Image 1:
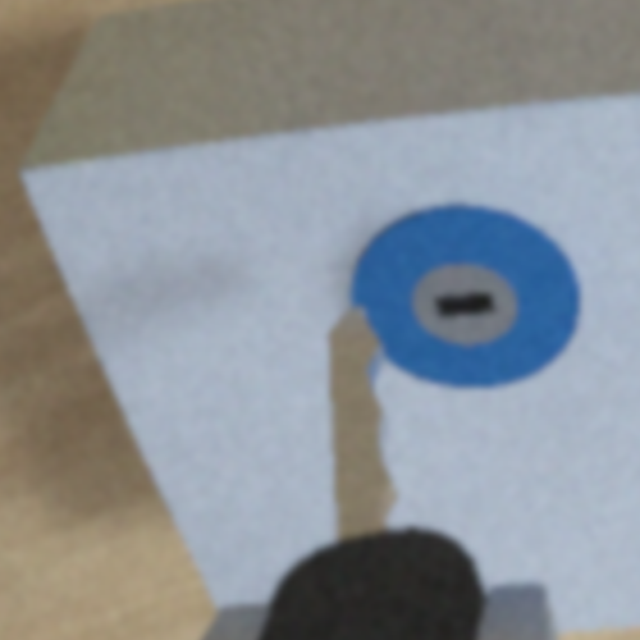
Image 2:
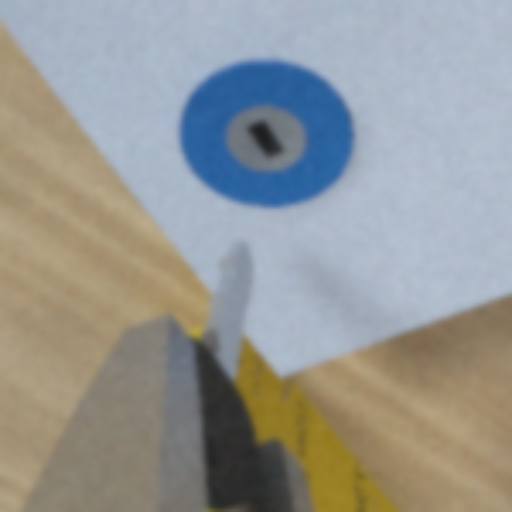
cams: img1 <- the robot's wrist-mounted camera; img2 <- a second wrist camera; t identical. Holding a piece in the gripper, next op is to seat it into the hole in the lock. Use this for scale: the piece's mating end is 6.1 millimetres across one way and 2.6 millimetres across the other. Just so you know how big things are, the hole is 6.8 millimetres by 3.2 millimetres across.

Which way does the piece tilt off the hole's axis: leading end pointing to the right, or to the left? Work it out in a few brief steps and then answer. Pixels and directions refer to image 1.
Leading end at (357, 316)
30 mm back along its center line: (370, 530)
If it were straight, that would be at (315, 525)
The difference has a component of 55.0 px to the right
At about 10.42 px/mm, that's 55.0 / 10.42 = 5.3 mm
Its back end leans asin(5.3 / 30) = 10° that way, so its leading end points to the left
Answer: left
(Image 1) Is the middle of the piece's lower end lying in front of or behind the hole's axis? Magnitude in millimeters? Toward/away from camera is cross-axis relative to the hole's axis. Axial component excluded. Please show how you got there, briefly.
Image 1: leading end at (357, 316), hole at (464, 304)
Image 2: leading end at (239, 247), hole at (266, 139)
Let g be the gap along the axis, d the offset away from image 1's camera, and s the offset to the right in image 1
s ≈ -11.6 mm
In image 1 it looks 2.8 mm out along the axis: 0.66 g + 0.75 d + 0.03 s = 2.8
In image 2 it looks -2.1 mm across the axis (right is positive): 0.96 d - 0.27 s = -2.1
Solving: g = 11.0 mm, d = -5.4 mm
Answer: in front, 5.4 mm
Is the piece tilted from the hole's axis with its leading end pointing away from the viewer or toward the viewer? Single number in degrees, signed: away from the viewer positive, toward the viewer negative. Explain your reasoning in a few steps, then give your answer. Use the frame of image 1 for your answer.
If it were straight, the piece would be seen about 42° from end-on
It's seen about 43° from end-on
Its back end leans 43 - 42 = 1° away from the viewer, so its leading end points toward the viewer
Answer: -1
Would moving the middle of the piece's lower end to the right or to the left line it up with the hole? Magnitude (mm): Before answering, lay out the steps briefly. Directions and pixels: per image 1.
Leading end at (357, 316), hole at (464, 304)
Gap along the axis ≈ 11.0 mm
Pushed straight in, it lands at (371, 251)
Its miss has a component of 101.1 px to the left
Scale that way ≈ 8.74 px/mm
Offset = 101.1 / 8.74 = 11.6 mm
Answer: right, 11.6 mm
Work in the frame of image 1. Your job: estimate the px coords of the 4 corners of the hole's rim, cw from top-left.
(433, 296), (491, 291), (496, 312), (438, 318)
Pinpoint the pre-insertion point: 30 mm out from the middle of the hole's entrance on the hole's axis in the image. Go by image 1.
(438, 496)
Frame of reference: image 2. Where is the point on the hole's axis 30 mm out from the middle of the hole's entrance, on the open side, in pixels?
(250, 272)
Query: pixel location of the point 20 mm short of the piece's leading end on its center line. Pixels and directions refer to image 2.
(223, 322)
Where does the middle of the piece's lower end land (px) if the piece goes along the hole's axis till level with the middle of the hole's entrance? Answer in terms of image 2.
(245, 202)
